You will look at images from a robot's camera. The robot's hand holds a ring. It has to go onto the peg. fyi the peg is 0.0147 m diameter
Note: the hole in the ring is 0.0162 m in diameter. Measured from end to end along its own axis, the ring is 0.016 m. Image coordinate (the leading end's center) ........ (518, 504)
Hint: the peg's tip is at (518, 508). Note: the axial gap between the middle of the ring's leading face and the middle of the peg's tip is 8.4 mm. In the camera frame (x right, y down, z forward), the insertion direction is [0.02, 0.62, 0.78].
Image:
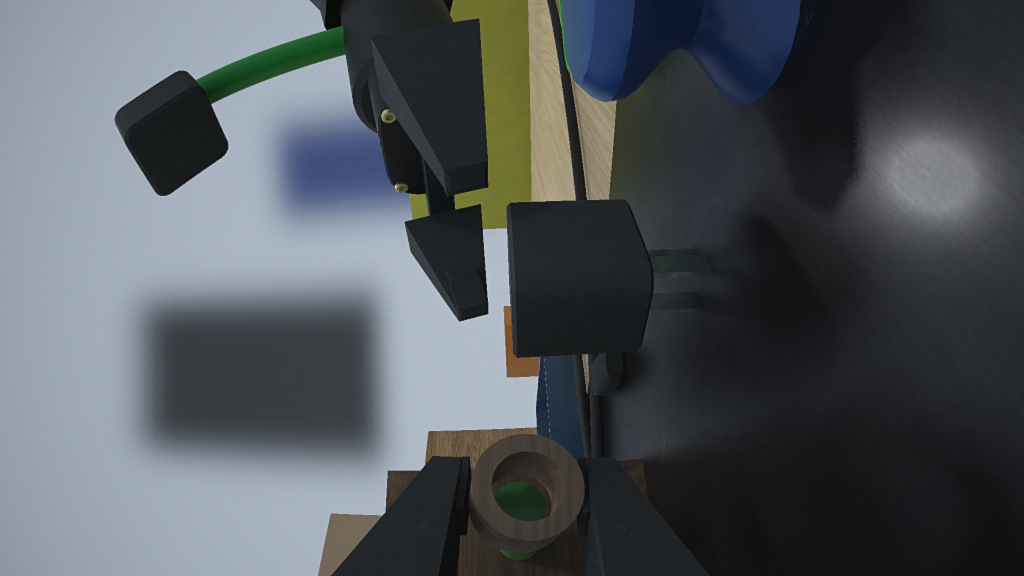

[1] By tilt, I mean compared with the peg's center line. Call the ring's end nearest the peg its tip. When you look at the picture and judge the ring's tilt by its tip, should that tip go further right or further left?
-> The tip should go further right.
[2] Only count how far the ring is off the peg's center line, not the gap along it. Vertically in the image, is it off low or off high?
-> Low
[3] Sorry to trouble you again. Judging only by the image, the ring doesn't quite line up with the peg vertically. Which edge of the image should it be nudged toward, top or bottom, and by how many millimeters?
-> Top, 1.3 mm
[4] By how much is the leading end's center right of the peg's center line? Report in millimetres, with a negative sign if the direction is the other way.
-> 0.1
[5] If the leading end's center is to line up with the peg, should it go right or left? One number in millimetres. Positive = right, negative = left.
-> -0.1
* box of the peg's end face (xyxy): [490, 481, 546, 534]
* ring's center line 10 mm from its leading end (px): (524, 493)
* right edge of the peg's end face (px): (546, 507)
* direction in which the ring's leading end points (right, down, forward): [-0.12, 0.62, 0.77]
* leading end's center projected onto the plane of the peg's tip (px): (518, 512)
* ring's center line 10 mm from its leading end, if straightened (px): (518, 493)
